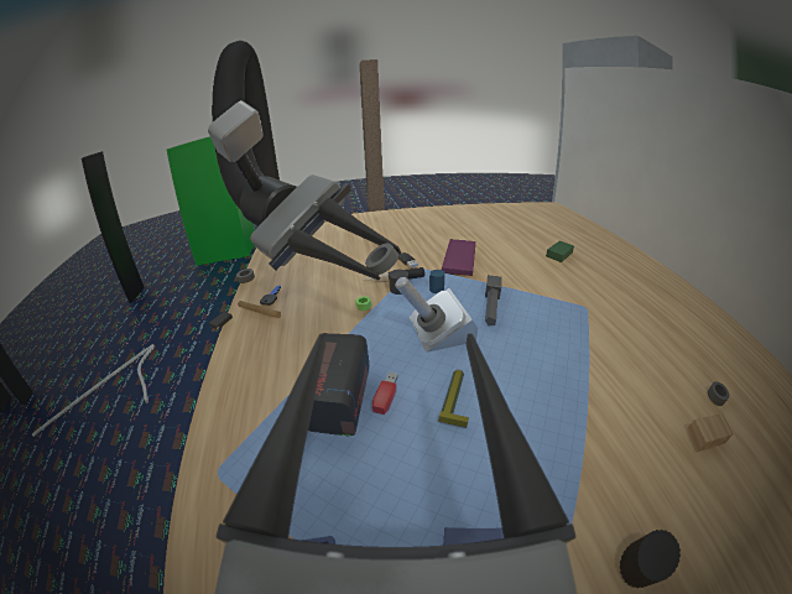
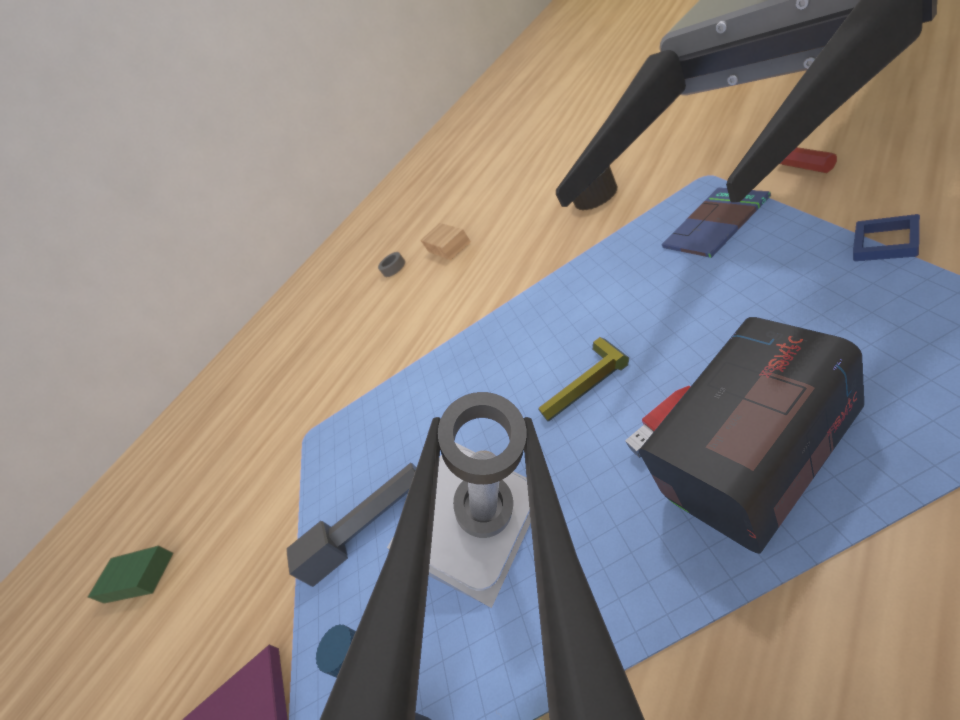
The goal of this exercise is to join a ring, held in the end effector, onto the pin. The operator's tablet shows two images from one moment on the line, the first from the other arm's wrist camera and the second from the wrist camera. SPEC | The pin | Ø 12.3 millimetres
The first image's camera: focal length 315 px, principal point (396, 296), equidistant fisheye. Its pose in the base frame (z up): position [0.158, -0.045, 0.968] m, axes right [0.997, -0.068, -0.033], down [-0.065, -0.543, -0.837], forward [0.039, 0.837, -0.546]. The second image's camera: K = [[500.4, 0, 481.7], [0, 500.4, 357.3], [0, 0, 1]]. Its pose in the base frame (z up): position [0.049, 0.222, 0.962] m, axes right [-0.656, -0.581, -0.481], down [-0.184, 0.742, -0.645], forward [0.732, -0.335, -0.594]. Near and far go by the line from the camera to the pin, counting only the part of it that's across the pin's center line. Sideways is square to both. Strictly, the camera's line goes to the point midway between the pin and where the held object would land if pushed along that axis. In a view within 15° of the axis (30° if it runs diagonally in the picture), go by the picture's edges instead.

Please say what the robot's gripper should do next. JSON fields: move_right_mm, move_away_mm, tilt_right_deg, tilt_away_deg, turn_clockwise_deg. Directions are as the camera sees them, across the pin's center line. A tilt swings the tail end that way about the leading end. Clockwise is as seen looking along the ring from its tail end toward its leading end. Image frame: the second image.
{"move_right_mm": 0.6, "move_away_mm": 0.5, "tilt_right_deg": 0, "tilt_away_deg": 0, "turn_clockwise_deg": 0}
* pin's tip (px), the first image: (400, 281)
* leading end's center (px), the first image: (385, 263)
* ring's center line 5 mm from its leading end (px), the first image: (381, 259)
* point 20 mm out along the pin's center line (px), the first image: (387, 266)
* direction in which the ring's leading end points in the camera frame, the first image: [0.56, 0.62, 0.56]
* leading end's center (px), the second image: (482, 443)
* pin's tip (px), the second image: (483, 465)
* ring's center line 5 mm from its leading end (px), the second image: (482, 437)
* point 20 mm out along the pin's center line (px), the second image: (483, 445)
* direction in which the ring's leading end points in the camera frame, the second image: [0.00, 0.51, 0.86]
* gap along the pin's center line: 23 mm
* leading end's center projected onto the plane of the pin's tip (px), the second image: (482, 467)
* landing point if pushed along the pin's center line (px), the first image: (400, 280)

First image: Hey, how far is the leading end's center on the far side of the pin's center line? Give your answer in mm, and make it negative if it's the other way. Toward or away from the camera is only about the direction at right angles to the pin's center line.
+1

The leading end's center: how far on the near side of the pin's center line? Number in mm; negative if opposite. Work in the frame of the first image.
-1
